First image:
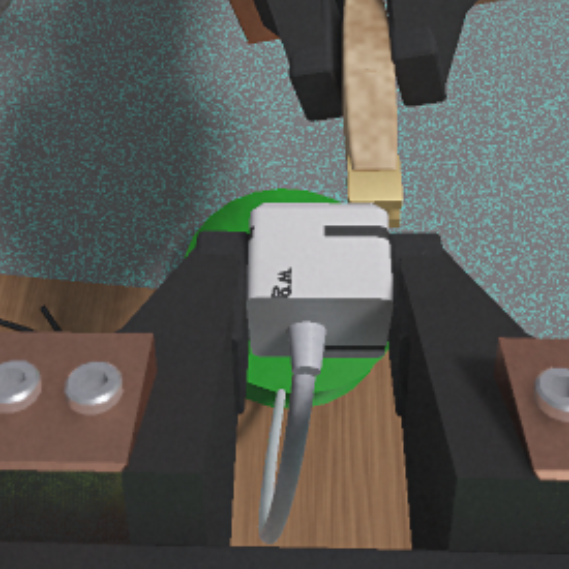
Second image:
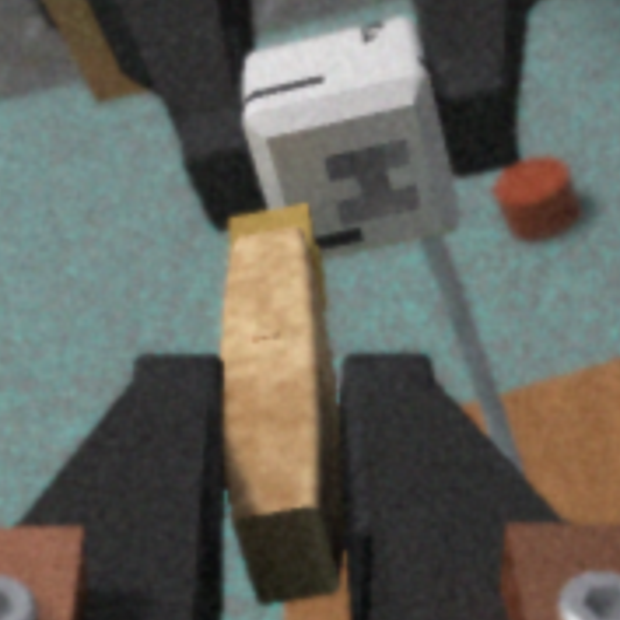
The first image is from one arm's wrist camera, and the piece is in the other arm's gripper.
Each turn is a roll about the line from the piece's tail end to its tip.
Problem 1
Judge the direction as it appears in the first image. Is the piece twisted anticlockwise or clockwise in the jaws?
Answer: Clockwise
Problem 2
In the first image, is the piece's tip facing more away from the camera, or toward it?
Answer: Toward
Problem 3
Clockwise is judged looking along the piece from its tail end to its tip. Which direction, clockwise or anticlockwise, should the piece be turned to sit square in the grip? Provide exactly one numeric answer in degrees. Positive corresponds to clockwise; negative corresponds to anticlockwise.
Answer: +13
